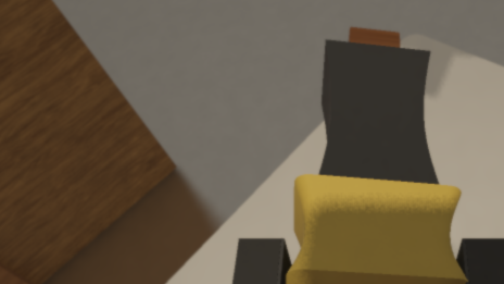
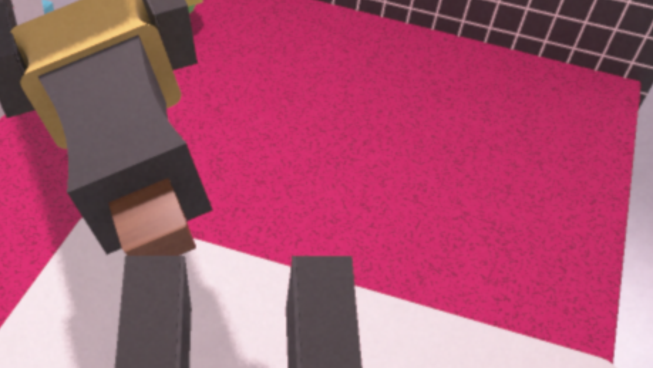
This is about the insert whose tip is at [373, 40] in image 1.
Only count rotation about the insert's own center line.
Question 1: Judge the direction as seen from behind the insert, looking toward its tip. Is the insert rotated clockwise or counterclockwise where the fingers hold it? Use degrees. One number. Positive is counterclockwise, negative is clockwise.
-8
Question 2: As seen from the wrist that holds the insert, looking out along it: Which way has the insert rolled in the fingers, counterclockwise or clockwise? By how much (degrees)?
Clockwise, 8 degrees
